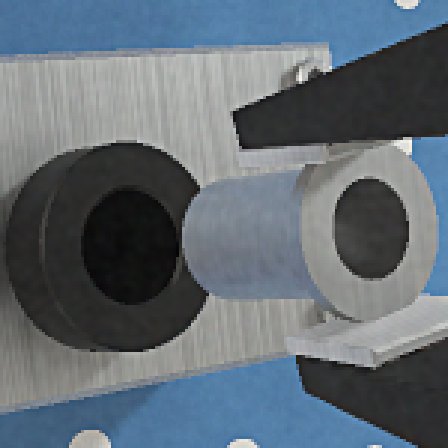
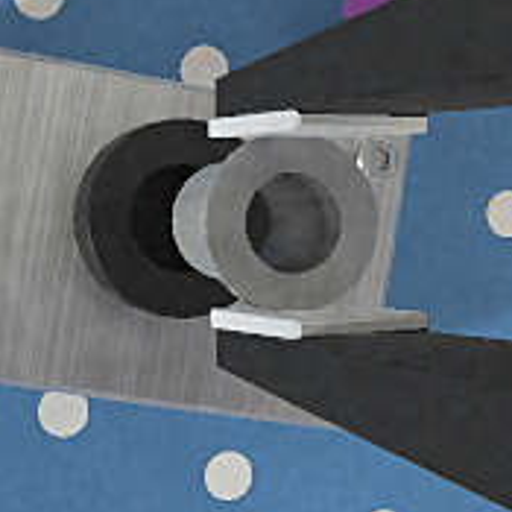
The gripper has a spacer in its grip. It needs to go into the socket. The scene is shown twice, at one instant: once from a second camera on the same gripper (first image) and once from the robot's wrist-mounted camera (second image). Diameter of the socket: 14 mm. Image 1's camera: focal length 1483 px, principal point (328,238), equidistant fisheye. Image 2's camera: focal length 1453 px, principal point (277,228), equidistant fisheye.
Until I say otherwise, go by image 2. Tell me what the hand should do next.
It's lined up and straight, so guide it straight in.
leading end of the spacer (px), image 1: (232,239)
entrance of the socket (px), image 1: (133,246)
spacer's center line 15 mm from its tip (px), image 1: (318,232)
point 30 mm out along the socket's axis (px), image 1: (286,235)
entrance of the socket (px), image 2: (185,218)
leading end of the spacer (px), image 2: (228,220)
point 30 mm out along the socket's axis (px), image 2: (253,220)
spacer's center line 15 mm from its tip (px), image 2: (268,222)
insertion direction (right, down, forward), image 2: [-0.31, -0.01, 0.95]
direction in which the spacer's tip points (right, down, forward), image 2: [-0.31, -0.02, 0.95]
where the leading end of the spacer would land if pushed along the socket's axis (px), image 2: (185,219)
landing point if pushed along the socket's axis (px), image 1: (133,246)
